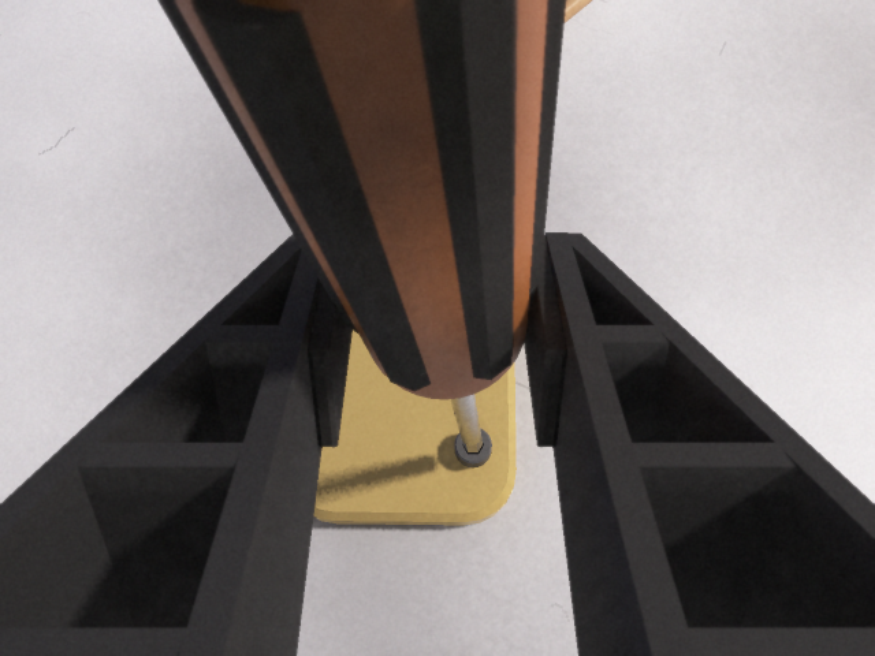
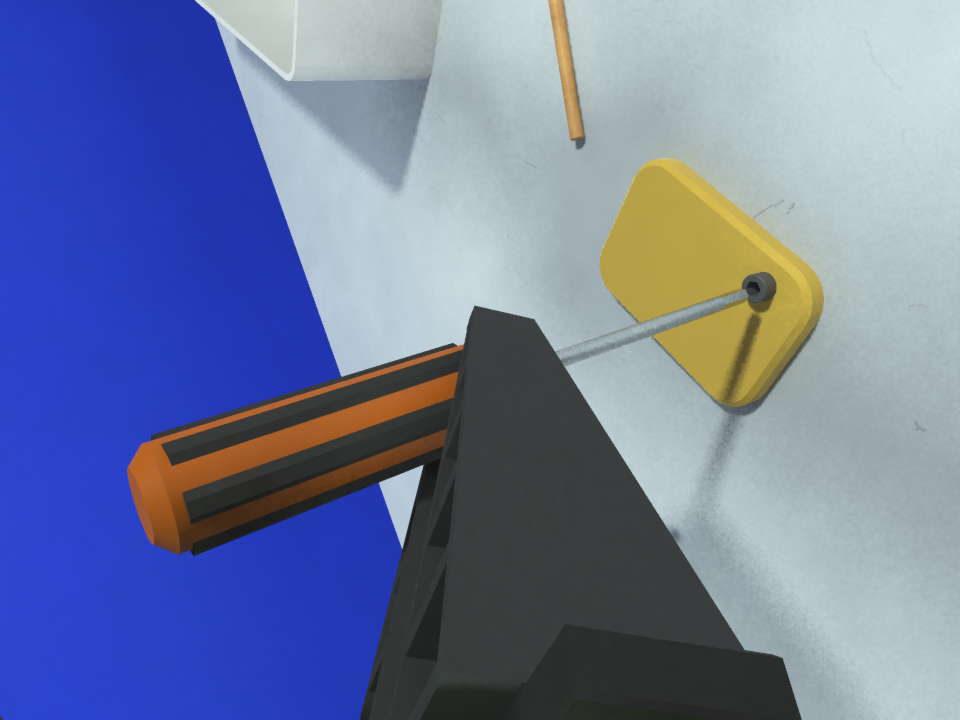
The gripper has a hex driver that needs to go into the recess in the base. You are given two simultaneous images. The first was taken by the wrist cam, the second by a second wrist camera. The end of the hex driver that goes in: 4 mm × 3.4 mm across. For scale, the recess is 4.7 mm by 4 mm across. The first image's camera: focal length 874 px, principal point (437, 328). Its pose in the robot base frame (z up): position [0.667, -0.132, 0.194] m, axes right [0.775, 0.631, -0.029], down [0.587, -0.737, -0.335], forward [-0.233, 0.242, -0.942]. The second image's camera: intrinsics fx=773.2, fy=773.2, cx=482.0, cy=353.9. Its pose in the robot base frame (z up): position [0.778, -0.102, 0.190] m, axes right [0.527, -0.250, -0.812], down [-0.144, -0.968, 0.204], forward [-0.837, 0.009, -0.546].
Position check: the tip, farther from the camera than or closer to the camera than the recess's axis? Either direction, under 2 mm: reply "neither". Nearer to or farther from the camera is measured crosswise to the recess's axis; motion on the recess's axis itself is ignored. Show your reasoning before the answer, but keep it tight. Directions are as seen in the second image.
Tip at (742, 295), recess at (753, 289)
Gap along the axis ≈ 5.6 mm
Pushed straight in, it lands at (755, 291)
Its miss has a component of 2.0 px closer to the camera
Scale that way ≈ 3.14 px/mm
Offset = 2.0 / 3.14 = 0.6 mm
=> neither

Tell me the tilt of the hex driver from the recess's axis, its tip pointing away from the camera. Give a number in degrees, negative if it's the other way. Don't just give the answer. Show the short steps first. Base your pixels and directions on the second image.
If it were straight, the hex driver would be seen about 38° from end-on
It's seen about 39° from end-on
Its back end leans 39 - 38 = 1° farther from the camera, so its tip points closer to the camera
=> -1

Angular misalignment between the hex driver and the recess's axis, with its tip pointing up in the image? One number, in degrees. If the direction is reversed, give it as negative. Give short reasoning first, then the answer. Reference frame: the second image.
Tip at (742, 295)
50 mm back along its center line: (607, 342)
If it were straight, that would be at (606, 330)
The difference has a component of 12.0 px down in the image
At about 4.32 px/mm, that's 12.0 / 4.32 = 2.8 mm
Its back end leans asin(2.8 / 50) = 3° that way, so its tip points up in the image
=> 3

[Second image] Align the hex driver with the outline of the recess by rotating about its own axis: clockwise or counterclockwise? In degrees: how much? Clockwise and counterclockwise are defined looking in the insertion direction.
1° clockwise

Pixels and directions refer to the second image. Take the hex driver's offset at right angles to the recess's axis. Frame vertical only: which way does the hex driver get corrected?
Toward the top

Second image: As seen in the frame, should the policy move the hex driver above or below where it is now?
Above
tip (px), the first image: (473, 444)
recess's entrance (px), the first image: (473, 444)
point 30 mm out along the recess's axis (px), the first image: (474, 409)
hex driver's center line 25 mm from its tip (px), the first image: (467, 419)
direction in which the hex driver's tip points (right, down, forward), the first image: [0.08, 0.30, 0.95]
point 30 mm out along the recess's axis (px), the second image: (678, 308)
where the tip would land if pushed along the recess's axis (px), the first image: (472, 449)
